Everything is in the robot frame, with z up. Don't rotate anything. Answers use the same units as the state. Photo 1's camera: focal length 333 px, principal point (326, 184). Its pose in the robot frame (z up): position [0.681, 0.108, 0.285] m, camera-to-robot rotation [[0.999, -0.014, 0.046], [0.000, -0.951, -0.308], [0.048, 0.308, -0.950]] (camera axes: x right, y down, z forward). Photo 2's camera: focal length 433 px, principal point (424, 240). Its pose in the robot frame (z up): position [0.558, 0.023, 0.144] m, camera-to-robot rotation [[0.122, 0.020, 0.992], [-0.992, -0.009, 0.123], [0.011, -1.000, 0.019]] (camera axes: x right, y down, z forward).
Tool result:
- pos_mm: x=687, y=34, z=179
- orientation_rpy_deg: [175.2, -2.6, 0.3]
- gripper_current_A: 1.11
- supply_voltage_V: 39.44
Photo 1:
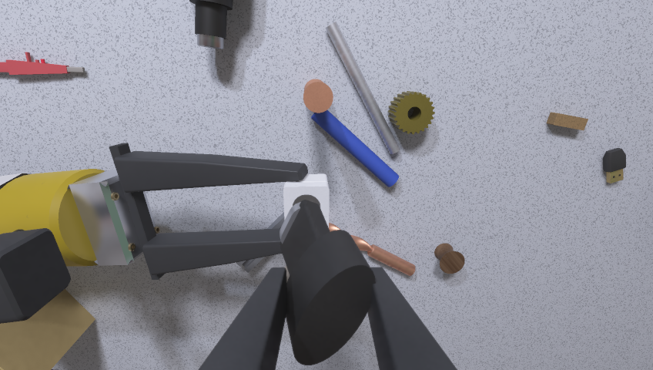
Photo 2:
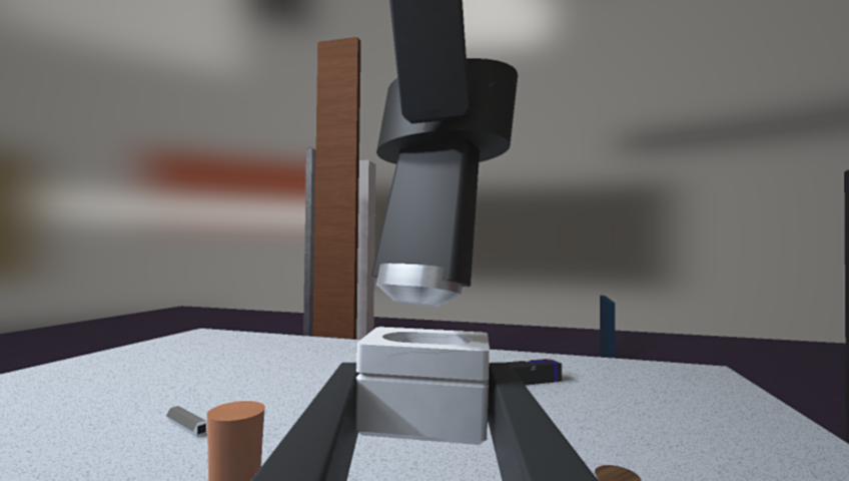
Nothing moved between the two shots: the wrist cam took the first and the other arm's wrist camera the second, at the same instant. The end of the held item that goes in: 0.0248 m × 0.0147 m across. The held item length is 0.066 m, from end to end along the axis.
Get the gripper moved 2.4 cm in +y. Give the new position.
x=687, y=58, z=179
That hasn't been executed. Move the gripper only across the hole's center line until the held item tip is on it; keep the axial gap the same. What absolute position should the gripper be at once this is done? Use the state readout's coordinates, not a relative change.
x=692, y=31, z=179
